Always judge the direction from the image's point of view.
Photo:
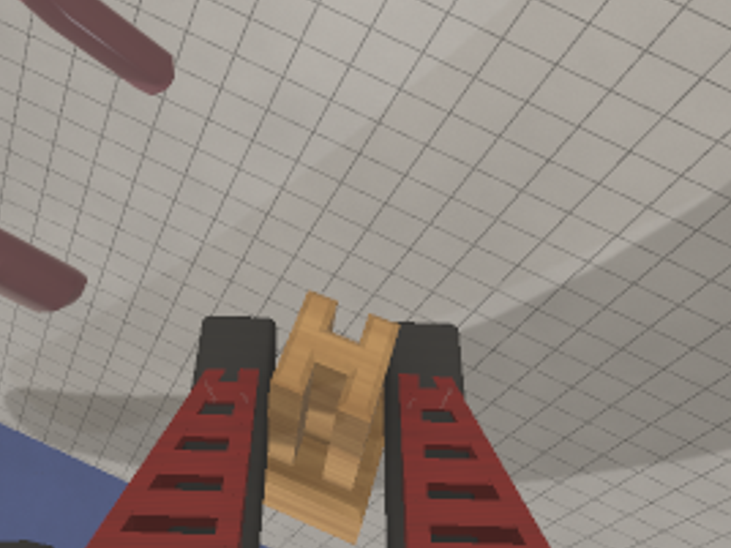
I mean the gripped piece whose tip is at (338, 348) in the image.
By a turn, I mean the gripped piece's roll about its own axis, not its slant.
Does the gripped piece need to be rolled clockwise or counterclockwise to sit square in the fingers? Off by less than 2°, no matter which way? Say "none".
counterclockwise
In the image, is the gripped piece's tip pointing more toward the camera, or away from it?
toward
